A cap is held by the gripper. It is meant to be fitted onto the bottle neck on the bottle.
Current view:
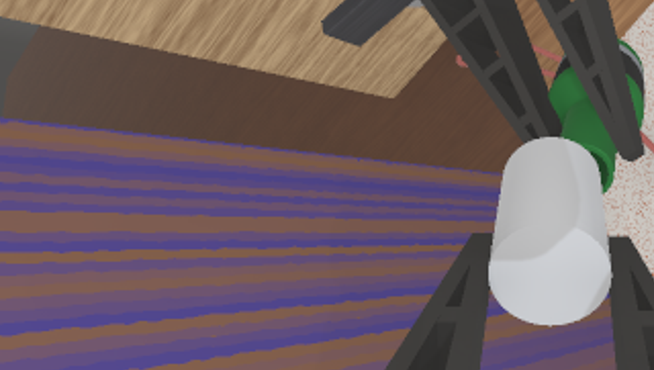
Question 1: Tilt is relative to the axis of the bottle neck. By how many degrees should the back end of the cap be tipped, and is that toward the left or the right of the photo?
8°, toward the left.
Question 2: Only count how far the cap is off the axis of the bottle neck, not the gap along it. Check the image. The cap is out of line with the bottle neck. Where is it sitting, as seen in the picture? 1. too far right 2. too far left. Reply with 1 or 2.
2
